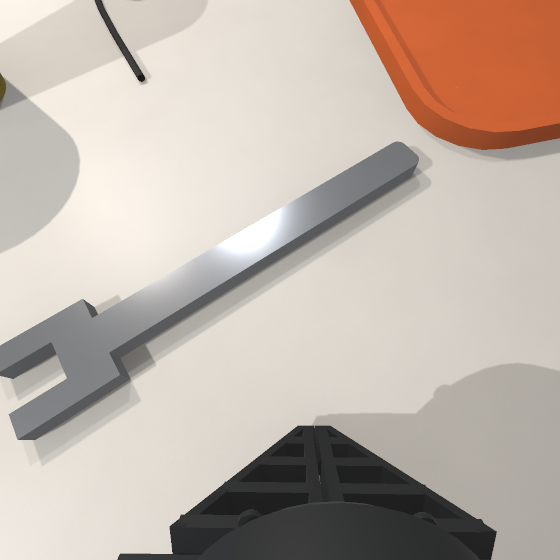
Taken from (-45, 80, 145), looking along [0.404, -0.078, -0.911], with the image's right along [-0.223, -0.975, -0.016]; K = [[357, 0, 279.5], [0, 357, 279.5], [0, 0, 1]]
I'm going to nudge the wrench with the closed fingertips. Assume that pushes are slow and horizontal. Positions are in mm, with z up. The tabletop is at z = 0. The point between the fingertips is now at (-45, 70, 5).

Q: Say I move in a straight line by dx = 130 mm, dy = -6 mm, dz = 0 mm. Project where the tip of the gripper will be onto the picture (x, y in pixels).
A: (257, 159)

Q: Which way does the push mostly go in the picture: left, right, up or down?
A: up

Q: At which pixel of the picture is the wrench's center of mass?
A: (219, 270)

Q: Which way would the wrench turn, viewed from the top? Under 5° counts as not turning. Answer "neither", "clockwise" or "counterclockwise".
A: counterclockwise

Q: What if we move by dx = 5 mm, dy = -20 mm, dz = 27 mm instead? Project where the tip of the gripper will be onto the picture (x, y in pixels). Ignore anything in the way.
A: (379, 398)
